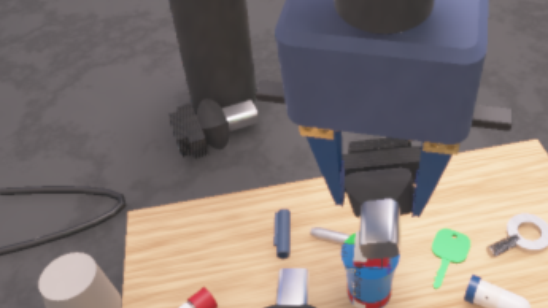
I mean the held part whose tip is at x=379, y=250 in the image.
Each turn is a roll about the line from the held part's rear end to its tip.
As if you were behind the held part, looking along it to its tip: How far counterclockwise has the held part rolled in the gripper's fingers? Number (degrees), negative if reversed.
-13

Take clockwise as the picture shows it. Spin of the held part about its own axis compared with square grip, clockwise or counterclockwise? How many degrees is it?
13 degrees counterclockwise

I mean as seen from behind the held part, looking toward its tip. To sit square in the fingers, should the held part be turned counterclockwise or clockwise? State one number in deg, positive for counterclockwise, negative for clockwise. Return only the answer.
13
